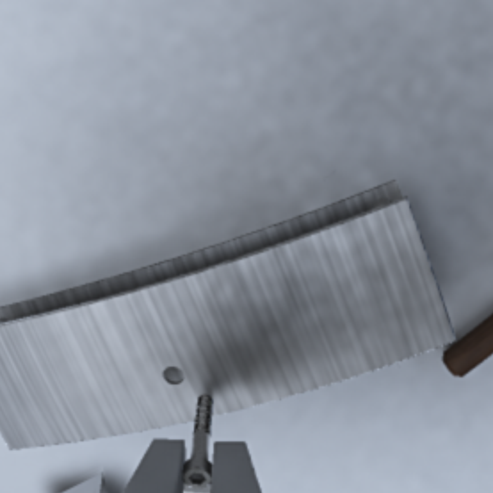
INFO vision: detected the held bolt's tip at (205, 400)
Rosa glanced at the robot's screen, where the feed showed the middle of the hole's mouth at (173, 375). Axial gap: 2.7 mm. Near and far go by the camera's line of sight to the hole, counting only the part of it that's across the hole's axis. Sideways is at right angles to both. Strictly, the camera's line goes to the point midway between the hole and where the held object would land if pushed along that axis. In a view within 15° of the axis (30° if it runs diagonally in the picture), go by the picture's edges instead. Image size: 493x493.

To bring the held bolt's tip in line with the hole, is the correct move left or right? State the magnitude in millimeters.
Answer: left, 10 mm

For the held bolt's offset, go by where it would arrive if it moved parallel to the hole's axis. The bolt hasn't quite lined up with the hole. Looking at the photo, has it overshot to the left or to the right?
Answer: It has overshot to the right.

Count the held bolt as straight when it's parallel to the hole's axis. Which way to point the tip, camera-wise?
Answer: Toward the camera.

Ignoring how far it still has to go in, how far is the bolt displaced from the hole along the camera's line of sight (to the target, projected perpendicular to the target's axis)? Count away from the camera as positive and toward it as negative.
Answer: +2 mm

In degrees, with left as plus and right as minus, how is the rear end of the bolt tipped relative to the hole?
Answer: -7°

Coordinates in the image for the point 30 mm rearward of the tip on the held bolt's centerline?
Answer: (197, 471)

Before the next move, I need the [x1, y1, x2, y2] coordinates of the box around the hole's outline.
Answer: [162, 366, 183, 384]

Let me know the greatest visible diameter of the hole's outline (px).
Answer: 22 px

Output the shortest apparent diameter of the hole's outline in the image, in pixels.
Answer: 18 px

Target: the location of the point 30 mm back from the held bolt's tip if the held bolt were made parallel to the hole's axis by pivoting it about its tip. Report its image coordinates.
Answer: (179, 470)

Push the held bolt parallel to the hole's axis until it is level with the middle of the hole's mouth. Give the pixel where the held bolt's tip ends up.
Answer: (207, 394)

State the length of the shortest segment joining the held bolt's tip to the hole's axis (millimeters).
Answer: 10 mm
